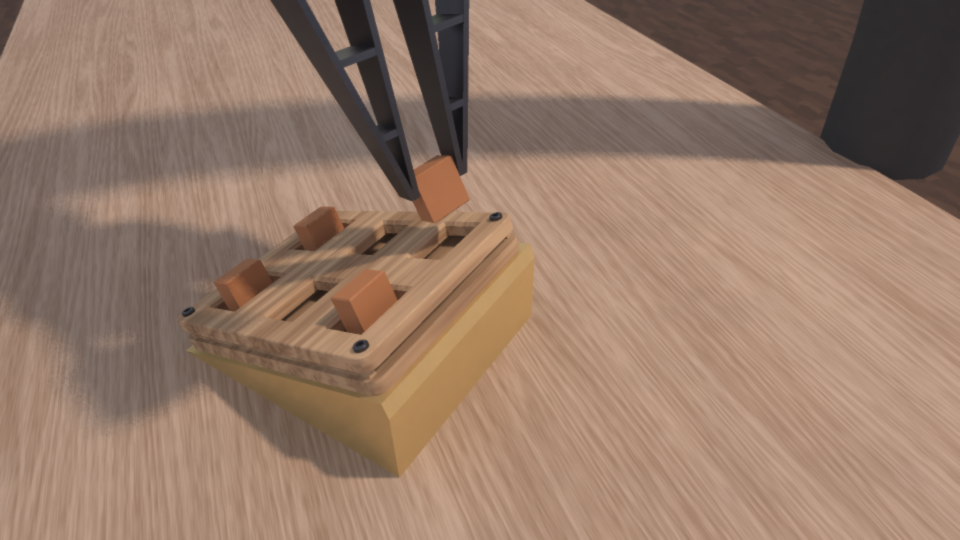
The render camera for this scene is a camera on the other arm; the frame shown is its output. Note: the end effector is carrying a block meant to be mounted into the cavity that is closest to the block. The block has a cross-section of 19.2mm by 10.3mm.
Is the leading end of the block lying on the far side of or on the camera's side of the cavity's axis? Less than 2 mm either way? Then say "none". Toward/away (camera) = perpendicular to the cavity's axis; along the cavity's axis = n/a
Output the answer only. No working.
none

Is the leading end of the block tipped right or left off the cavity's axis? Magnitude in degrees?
Right, 4°

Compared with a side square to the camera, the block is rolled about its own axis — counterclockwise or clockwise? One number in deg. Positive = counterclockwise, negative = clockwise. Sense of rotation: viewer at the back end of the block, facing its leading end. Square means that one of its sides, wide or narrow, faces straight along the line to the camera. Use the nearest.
27

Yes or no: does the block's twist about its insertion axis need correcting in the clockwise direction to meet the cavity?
No

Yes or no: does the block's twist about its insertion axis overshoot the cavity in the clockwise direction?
Yes

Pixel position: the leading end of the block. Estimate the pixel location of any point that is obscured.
(446, 211)

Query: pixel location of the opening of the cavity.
(442, 239)

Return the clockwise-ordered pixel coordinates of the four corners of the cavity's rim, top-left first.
(407, 255), (444, 223), (476, 223), (440, 257)

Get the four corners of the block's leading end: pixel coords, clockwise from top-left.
(423, 221), (456, 199), (468, 200), (435, 223)

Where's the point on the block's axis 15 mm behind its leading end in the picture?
(431, 178)

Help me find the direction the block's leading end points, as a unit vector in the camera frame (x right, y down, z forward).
[0.37, 0.82, 0.43]

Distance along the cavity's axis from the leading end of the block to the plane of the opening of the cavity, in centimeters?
1.12 cm

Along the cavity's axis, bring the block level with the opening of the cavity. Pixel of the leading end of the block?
(454, 234)

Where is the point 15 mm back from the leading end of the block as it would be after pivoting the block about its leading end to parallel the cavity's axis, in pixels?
(434, 178)
